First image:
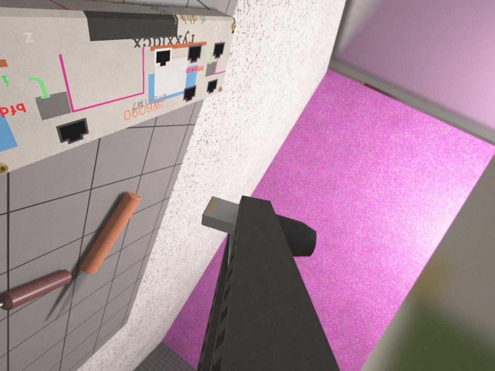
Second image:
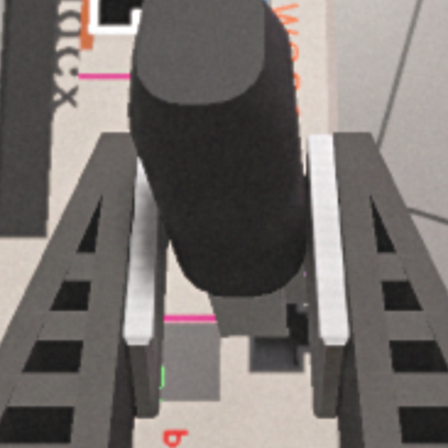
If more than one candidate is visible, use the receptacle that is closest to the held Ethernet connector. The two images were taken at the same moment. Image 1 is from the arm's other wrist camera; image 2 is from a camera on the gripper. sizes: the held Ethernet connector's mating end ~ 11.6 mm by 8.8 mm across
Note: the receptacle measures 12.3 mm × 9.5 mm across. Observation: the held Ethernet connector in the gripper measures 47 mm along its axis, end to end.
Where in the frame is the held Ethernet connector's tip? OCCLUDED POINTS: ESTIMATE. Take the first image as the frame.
[206, 209]

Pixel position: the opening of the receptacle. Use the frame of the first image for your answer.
[73, 130]

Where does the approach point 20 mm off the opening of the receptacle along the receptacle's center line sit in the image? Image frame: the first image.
[101, 149]

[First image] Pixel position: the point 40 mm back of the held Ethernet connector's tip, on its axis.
[296, 238]

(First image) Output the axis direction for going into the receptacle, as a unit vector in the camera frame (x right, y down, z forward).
[-0.84, -0.51, 0.19]

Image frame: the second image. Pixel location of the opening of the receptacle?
[276, 328]

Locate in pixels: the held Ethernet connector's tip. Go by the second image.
[254, 282]

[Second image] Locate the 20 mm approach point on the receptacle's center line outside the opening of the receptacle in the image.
[280, 322]

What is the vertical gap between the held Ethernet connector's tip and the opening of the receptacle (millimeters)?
82 mm

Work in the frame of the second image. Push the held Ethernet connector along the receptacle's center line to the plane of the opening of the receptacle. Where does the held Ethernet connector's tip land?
[247, 325]

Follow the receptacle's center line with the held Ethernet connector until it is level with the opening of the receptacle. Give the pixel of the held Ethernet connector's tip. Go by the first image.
[72, 121]

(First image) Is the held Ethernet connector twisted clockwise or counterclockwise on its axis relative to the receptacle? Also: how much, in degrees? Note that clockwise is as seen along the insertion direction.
0 degrees

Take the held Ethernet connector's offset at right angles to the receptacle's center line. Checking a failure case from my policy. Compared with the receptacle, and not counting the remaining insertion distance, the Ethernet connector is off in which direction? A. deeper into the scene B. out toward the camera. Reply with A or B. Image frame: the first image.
B

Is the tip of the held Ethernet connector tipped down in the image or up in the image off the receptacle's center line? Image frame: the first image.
down

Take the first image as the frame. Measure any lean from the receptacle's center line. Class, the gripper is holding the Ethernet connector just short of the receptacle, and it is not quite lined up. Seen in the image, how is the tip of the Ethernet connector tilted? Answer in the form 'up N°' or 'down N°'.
down 16°

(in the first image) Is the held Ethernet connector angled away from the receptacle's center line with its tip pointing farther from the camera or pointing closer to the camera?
closer

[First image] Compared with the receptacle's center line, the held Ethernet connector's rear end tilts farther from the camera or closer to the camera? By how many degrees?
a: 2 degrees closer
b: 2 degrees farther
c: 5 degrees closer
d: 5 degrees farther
d
